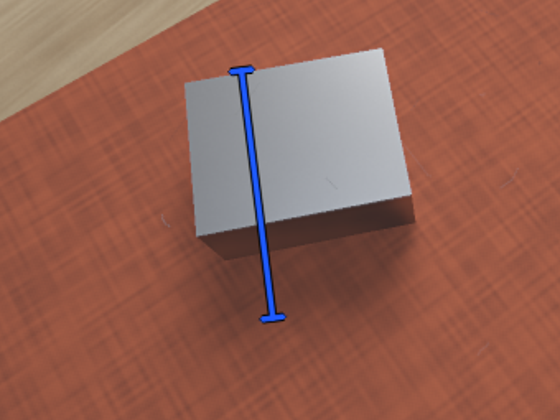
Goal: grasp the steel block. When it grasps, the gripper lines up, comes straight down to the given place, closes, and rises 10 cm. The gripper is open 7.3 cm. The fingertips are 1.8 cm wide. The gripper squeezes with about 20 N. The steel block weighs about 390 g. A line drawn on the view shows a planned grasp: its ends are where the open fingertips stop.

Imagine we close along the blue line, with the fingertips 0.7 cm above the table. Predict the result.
It's held firmly, and lifts cleanly.
